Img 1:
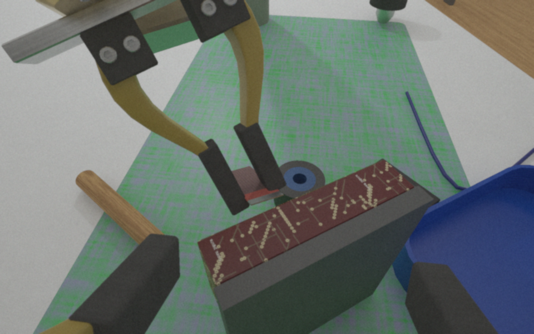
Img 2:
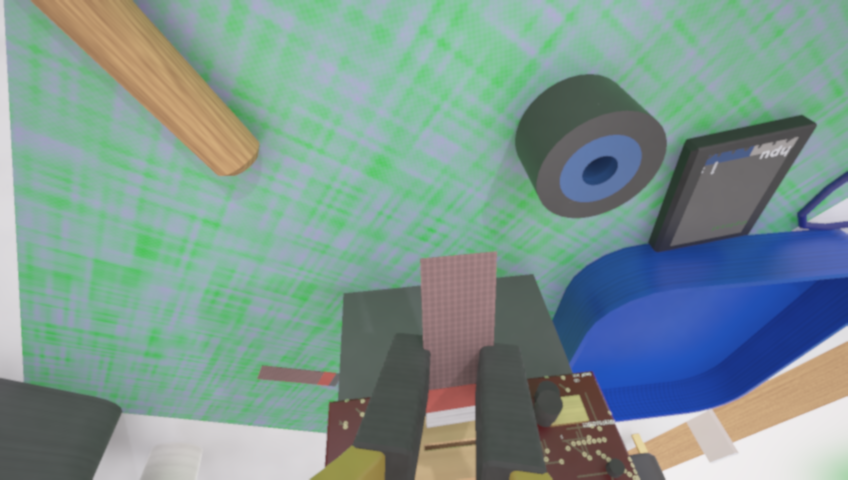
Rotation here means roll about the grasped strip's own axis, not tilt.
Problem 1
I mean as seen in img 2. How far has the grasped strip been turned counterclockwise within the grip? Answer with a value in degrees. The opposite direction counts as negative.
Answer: 17
